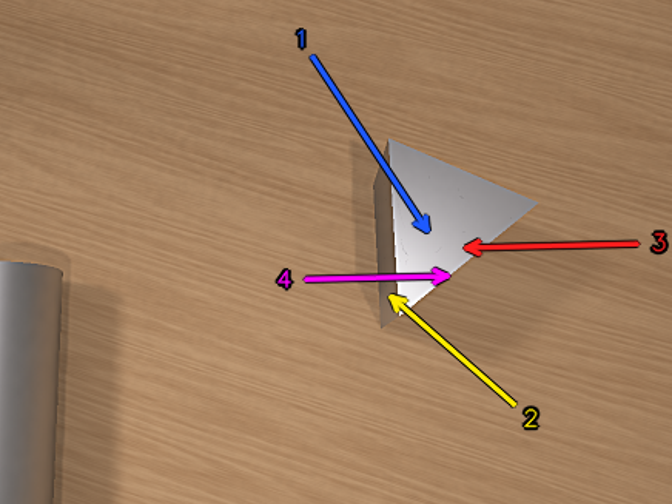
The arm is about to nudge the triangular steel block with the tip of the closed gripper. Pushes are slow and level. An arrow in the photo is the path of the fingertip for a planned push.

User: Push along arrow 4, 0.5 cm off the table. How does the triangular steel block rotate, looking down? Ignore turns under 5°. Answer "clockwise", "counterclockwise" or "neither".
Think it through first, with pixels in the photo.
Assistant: The push goes from (306, 279) to (446, 276).
In the photo, it goes mostly right.
The center of mass is at (427, 234). Projected to the push's height, it's at (418, 246).
The push's line passes below the center of mass.
Pushing right, below the center of mass, turns it counterclockwise.
Answer: counterclockwise
